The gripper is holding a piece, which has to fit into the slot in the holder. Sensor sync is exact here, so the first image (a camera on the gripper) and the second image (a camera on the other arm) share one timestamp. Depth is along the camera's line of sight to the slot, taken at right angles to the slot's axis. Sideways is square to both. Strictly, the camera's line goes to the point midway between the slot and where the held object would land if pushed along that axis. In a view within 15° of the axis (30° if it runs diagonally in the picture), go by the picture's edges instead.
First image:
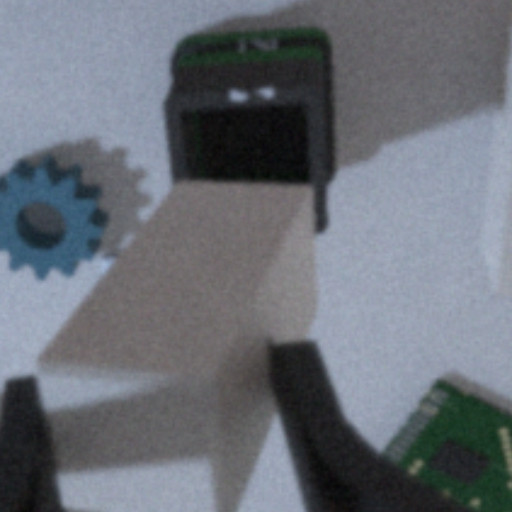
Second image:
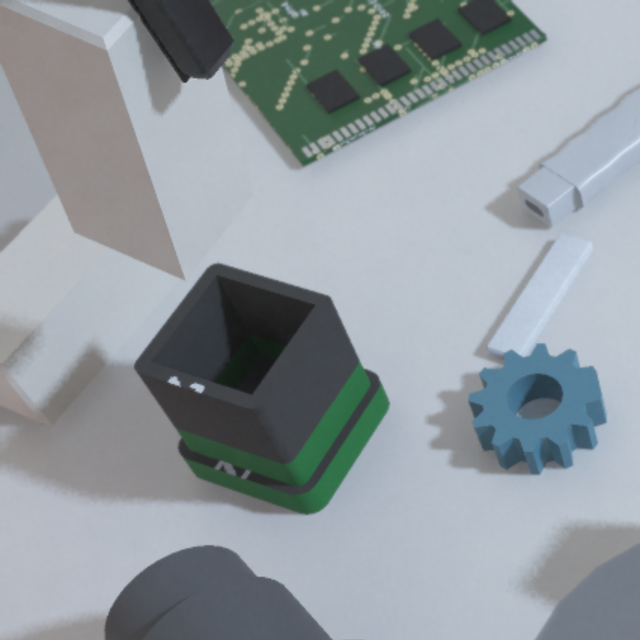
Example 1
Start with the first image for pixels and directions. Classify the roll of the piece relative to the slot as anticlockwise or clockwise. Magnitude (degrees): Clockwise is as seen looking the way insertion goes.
0°

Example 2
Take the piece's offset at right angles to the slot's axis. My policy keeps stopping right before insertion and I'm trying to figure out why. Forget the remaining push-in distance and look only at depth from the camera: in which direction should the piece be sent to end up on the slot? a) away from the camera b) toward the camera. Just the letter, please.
b

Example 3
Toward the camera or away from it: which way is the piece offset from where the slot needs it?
Away

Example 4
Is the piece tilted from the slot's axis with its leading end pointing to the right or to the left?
Right

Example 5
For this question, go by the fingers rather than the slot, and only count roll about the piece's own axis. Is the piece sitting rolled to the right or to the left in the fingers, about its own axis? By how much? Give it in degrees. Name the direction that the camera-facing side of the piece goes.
0°

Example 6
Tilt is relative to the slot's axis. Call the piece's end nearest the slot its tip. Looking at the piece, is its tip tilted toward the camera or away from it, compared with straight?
toward

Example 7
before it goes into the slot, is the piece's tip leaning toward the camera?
yes
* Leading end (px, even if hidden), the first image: (250, 243)
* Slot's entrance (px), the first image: (247, 166)
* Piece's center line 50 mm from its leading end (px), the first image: (133, 447)
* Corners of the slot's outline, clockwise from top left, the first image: (179, 110), (307, 102), (312, 220), (191, 226)
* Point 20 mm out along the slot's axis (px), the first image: (240, 214)
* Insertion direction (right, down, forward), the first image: [0.11, -0.45, 0.89]
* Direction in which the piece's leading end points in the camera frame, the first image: [0.31, -0.45, 0.84]
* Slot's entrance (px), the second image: (233, 333)
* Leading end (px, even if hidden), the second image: (166, 216)
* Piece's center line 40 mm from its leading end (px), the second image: (103, 31)
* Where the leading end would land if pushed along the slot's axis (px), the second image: (228, 325)
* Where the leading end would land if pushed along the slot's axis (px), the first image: (258, 172)

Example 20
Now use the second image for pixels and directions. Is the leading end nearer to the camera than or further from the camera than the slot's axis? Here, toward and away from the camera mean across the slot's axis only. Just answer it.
Further

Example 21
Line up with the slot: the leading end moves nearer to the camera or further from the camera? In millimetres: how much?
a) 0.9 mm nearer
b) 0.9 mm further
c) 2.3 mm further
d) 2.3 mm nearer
d
